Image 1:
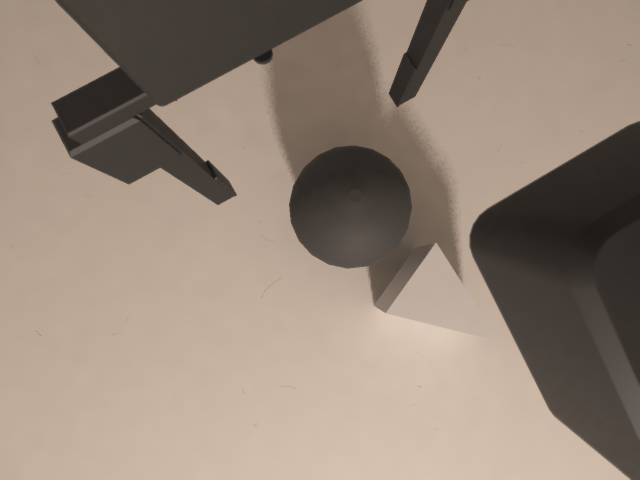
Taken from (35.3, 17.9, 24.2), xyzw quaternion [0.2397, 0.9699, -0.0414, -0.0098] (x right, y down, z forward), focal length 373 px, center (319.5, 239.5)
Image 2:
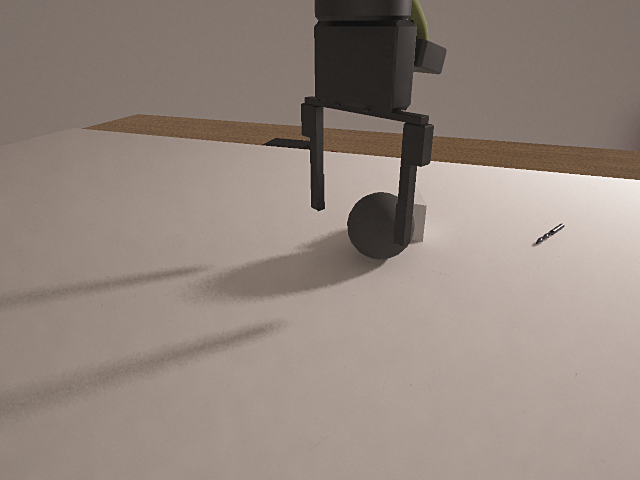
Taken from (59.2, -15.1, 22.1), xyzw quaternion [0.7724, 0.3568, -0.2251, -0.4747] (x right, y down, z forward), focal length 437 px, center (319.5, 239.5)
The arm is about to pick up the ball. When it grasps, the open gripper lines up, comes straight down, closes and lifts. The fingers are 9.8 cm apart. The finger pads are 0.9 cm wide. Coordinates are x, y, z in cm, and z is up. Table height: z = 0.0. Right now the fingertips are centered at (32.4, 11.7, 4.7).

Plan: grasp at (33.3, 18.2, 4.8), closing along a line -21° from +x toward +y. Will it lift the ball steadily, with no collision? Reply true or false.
false
